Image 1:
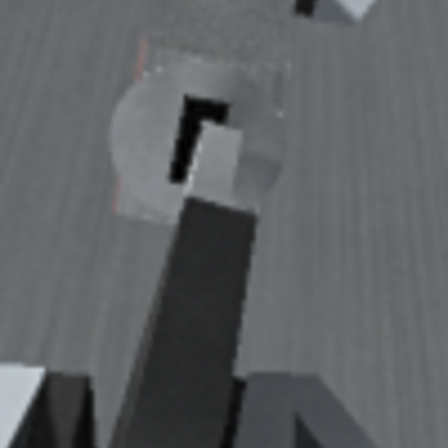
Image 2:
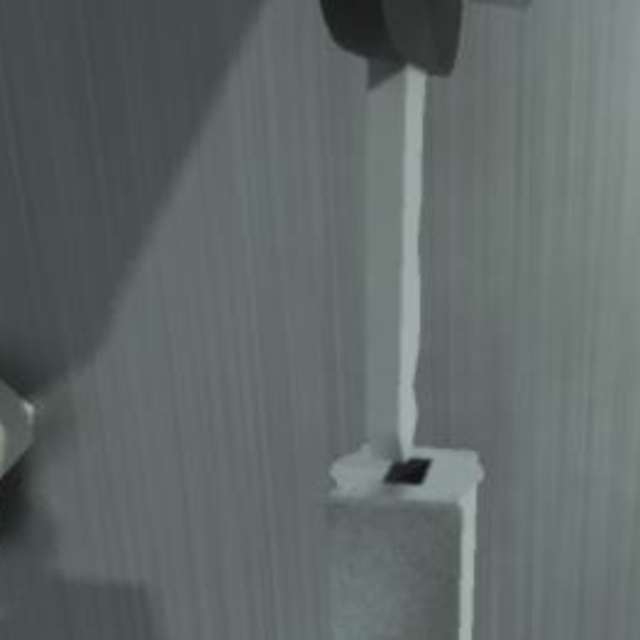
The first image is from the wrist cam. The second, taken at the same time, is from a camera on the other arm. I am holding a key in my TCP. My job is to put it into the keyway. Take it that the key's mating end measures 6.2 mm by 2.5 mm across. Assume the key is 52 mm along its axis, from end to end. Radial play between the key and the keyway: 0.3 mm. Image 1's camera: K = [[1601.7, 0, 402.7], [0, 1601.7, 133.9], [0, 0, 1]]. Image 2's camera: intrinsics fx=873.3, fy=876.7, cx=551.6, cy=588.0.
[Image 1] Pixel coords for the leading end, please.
(216, 147)
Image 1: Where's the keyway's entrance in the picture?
(198, 142)
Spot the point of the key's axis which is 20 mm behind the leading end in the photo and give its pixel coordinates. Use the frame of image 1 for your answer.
(182, 298)
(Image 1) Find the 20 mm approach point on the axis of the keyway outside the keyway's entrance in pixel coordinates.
(171, 292)
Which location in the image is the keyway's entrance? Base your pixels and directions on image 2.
(408, 470)
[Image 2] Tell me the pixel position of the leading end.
(392, 457)
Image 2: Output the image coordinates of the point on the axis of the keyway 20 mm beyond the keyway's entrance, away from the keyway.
(407, 198)
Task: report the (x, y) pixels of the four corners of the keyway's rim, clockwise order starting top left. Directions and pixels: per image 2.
(395, 456), (433, 459), (422, 486), (381, 483)
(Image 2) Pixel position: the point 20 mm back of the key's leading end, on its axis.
(397, 180)
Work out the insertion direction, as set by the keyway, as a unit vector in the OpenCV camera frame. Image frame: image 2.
[-0.07, 0.90, 0.44]
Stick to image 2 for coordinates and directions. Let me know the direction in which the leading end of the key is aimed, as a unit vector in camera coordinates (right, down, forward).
[-0.10, 0.89, 0.44]
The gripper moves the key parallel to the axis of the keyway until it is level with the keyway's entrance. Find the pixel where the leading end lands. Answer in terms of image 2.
(392, 471)
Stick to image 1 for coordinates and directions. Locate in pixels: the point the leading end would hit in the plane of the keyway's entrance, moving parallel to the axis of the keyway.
(217, 140)
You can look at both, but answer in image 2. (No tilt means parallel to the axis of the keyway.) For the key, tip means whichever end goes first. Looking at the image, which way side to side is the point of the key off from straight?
Left
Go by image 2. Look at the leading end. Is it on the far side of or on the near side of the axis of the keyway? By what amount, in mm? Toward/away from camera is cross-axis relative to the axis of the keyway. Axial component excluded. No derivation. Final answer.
0.3 mm to the near side
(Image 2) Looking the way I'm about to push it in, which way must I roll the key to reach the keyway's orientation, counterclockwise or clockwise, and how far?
Counterclockwise, 4.8°.
